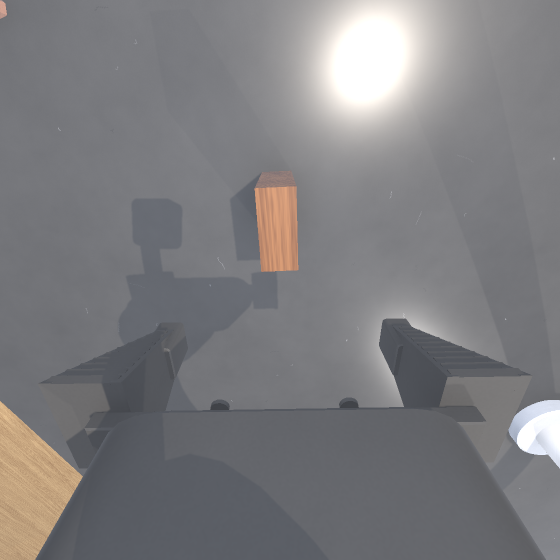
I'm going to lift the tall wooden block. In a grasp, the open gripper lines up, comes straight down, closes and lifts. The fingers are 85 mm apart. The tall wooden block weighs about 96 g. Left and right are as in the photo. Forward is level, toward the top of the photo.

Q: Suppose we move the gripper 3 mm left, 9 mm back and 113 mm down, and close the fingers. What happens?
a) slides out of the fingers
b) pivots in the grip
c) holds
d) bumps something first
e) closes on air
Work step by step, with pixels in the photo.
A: Open fingertips: [223, 260] and [331, 258]
Their height above the table: 80 mm
Way in: clear.
The fingers overlap it by 16 mm from their tips.
Width at the pads: 27 mm
Once gripped, the pads press on it head-on.
Weight: about 96 g
Center of mass: [278, 215], 27 mm horizontally from the middle of where it's gripped
The pads can hold that.
Answer: c

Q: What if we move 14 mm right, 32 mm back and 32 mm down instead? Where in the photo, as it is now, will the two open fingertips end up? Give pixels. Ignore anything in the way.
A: [233, 348] and [380, 346]

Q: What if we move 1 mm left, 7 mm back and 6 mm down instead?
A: [189, 341] and [372, 338]

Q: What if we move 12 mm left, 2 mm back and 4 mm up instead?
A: [156, 346] and [354, 343]

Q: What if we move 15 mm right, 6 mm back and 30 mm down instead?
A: [230, 312] and [388, 309]

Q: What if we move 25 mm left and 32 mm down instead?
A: [156, 300] and [315, 297]

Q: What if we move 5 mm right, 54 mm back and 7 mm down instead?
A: [213, 410] and [371, 408]

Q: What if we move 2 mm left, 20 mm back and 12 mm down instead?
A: [194, 354] and [363, 351]

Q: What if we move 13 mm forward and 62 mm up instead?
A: [105, 449] and [466, 443]
